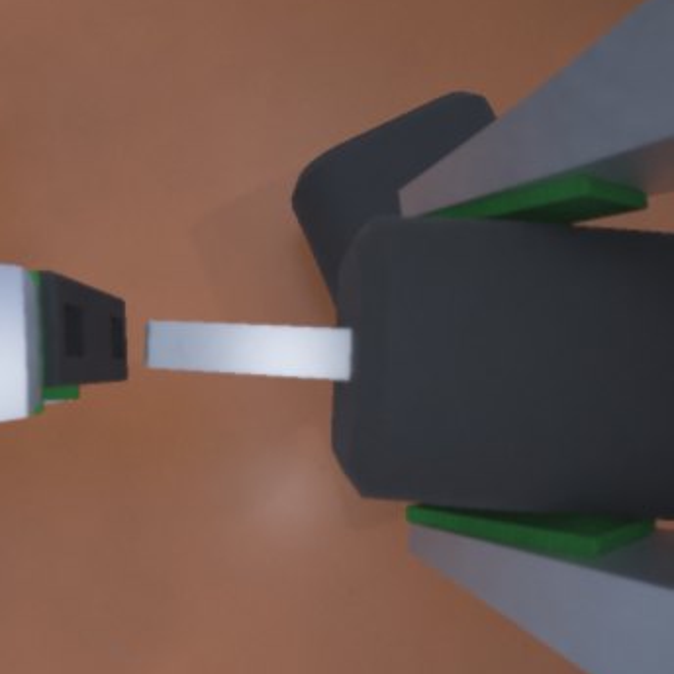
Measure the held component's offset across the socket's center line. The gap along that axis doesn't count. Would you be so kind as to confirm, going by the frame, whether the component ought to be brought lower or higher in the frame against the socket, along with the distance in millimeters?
Higher, 2 mm
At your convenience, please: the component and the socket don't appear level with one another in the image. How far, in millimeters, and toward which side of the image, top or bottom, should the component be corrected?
Toward the top, 2 mm
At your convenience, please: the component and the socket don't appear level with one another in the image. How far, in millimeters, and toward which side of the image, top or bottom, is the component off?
Toward the bottom, 2 mm
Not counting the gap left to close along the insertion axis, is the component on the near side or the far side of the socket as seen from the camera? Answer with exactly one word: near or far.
near
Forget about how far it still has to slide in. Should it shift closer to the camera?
No
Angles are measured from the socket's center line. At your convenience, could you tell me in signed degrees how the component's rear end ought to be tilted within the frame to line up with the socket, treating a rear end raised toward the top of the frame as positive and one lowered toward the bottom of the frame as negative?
+5°
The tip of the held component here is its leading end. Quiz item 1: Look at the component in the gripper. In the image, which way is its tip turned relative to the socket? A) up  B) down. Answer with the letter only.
A
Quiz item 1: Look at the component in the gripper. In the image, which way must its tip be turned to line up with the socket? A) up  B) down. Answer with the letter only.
B
